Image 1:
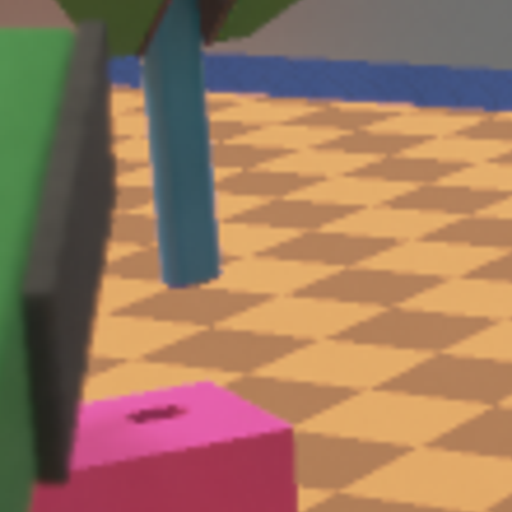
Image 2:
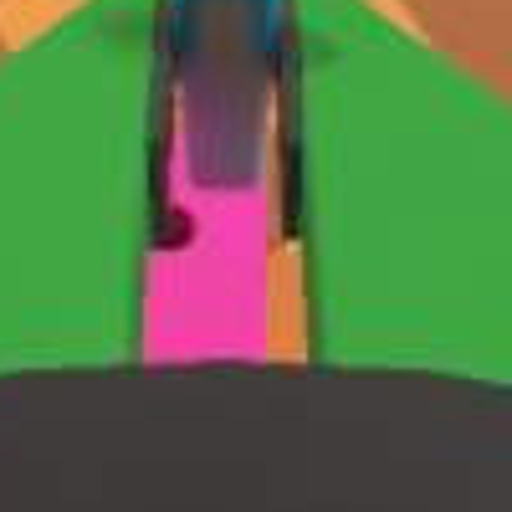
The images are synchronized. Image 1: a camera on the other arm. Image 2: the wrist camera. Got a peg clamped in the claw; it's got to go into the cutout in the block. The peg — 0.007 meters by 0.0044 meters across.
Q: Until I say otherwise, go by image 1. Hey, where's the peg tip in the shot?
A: (192, 282)
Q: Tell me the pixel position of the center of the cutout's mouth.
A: (156, 414)
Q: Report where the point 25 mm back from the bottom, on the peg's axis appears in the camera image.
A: (172, 60)
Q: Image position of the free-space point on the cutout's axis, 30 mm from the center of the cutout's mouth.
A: (140, 147)
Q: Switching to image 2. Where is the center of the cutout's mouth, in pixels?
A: (158, 227)
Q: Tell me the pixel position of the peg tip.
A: (225, 169)
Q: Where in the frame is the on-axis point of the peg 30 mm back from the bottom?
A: (225, 50)
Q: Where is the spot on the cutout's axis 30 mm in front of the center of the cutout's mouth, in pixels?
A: (156, 133)
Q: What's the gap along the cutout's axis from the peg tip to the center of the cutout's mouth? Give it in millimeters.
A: 14 mm
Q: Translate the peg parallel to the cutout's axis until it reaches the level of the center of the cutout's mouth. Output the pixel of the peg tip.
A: (220, 209)
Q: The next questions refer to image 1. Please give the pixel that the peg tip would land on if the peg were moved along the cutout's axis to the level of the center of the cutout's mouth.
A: (199, 401)
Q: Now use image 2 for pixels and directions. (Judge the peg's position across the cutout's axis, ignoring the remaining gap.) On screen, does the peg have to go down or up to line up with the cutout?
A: Down
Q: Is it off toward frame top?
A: Yes
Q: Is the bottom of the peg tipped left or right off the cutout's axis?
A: right
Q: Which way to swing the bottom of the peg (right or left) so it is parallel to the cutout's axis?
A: left
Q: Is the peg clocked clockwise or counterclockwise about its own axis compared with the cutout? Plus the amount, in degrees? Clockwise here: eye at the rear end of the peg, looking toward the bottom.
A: 0°
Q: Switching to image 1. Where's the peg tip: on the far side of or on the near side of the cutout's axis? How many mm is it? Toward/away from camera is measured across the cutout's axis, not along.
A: far side, 4 mm
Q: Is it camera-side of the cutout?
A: No.
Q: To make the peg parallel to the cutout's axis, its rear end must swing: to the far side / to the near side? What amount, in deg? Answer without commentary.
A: far side, 1°
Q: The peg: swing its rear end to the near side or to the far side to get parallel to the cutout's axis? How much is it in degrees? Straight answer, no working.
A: far side, 1°
